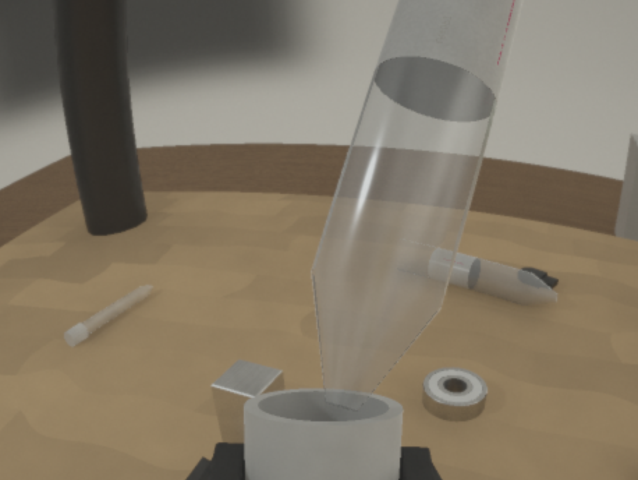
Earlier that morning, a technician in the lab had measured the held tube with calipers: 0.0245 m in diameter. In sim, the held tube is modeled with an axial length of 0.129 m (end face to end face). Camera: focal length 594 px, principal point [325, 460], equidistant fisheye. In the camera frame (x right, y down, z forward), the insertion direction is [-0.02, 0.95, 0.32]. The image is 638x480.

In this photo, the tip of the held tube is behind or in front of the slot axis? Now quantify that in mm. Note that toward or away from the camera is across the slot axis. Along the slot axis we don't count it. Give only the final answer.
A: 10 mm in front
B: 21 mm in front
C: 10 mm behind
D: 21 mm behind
A
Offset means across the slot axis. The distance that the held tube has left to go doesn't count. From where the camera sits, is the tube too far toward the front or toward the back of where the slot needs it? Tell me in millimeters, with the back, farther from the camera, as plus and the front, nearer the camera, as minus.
-10 mm
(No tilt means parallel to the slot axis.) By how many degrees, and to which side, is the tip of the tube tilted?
14.9° to the left
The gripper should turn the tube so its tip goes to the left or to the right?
So the tip goes to the right.
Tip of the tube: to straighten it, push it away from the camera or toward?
Away
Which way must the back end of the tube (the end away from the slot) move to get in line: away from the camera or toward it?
Toward it
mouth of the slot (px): [323, 404]
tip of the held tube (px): [341, 406]
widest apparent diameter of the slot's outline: 131 px
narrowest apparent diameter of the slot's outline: 30 px
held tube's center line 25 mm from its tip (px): [380, 275]
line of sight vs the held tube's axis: 86.8°
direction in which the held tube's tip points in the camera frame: [-0.28, 0.95, 0.15]
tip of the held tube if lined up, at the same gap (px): [323, 394]
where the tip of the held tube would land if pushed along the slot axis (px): [341, 417]
